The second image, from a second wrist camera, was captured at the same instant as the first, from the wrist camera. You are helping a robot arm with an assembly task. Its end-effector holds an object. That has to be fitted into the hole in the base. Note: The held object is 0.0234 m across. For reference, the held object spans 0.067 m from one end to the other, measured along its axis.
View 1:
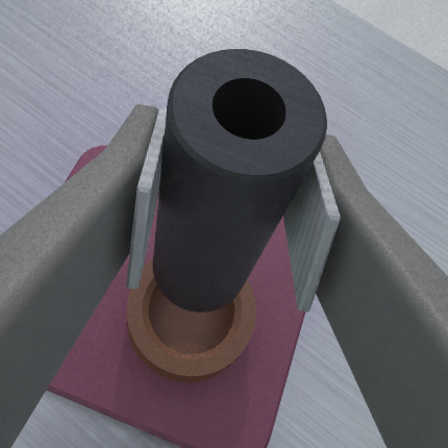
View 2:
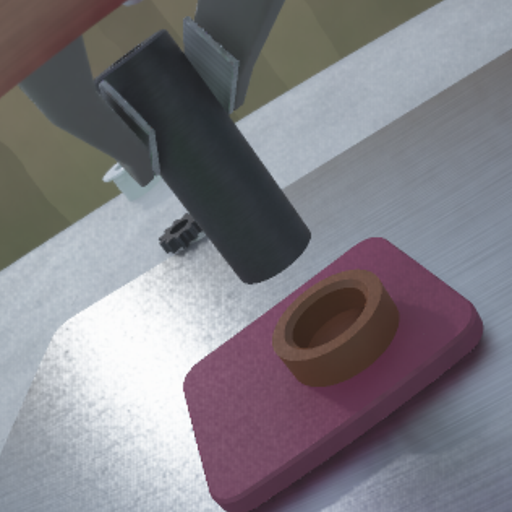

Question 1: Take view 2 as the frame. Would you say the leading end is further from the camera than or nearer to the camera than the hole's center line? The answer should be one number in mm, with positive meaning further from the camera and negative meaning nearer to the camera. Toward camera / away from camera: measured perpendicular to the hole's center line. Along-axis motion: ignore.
4.0
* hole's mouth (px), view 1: [192, 307]
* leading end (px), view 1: [200, 264]
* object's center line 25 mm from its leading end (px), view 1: [213, 224]
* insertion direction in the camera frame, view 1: [-0.15, 0.51, 0.85]
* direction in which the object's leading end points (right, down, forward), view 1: [-0.15, 0.51, 0.85]
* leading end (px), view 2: [274, 254]
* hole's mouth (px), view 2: [325, 313]
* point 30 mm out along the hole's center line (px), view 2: [268, 233]
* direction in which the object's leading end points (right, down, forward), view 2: [0.58, 0.75, 0.32]
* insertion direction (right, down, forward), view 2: [0.58, 0.75, 0.32]
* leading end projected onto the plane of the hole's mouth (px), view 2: [315, 311]
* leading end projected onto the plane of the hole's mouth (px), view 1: [192, 291]
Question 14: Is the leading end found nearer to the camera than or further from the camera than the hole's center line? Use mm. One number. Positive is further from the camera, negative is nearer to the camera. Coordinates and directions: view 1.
4.2
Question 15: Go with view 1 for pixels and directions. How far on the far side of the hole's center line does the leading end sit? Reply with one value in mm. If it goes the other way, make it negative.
4.2
